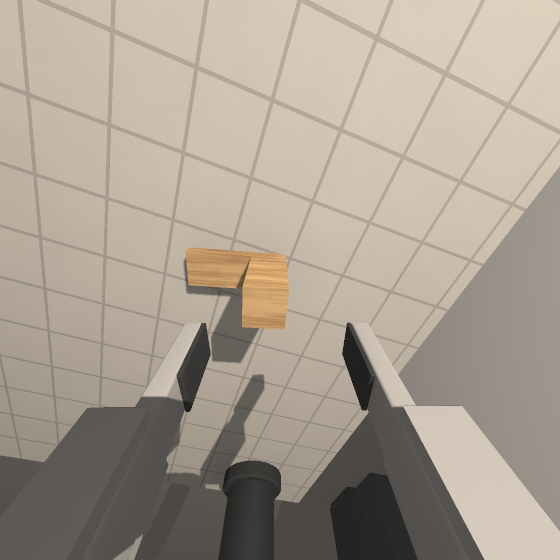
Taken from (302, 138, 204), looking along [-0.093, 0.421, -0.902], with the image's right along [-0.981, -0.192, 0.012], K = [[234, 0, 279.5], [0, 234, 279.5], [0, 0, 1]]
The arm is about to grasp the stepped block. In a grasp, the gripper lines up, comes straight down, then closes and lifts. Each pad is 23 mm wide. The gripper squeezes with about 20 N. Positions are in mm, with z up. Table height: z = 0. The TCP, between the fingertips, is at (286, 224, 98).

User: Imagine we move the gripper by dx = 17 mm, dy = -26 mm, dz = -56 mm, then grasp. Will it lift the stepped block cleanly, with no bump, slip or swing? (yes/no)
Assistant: no
